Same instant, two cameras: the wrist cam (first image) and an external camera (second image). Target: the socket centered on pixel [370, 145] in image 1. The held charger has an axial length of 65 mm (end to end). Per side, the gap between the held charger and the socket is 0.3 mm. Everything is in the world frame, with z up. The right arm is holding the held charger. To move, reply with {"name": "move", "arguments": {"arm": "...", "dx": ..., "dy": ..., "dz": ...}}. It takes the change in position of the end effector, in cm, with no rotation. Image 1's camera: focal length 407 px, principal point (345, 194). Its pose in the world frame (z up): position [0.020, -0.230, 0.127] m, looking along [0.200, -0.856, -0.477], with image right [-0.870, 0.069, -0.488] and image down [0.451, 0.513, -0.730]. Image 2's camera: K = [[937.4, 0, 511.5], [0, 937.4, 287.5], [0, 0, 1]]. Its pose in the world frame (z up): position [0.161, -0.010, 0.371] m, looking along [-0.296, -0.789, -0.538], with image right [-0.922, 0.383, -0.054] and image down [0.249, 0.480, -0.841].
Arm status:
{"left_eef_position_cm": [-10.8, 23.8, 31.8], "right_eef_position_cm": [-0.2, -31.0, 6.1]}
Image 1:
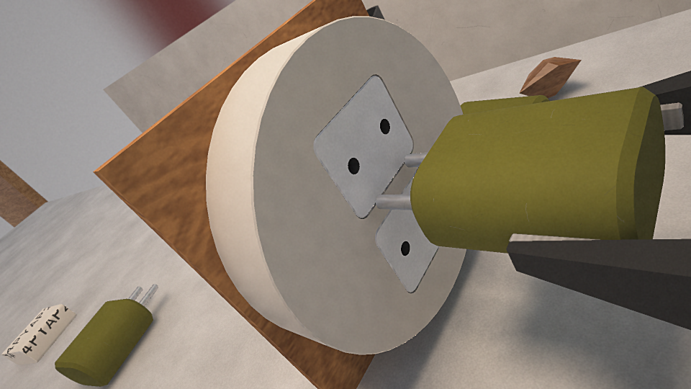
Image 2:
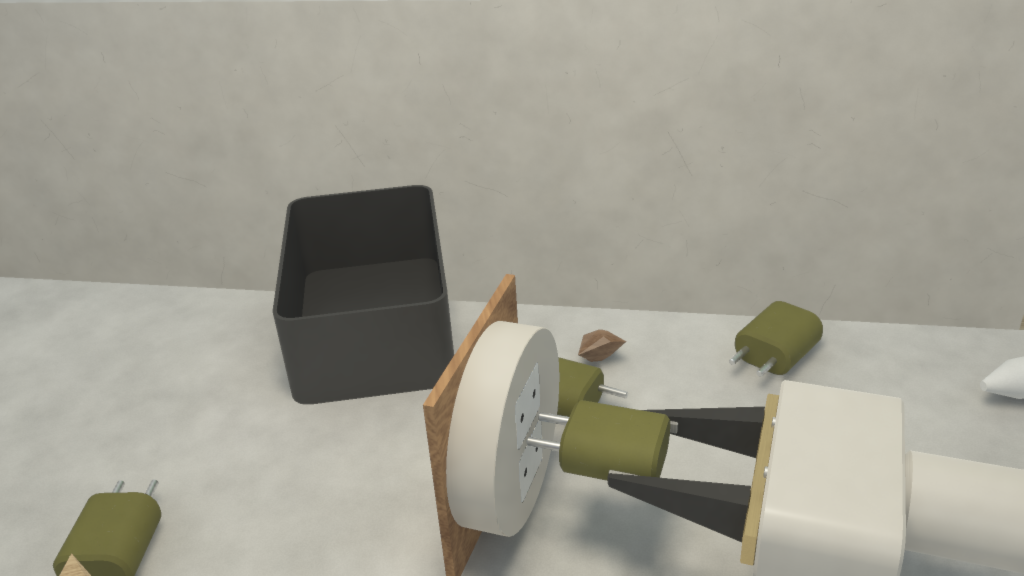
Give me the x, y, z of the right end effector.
[-0.2, -31.0, 6.1]

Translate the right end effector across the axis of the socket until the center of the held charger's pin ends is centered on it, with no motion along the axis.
{"name": "move", "arguments": {"arm": "right", "dx": -0.1, "dy": -0.1, "dz": 1.3}}
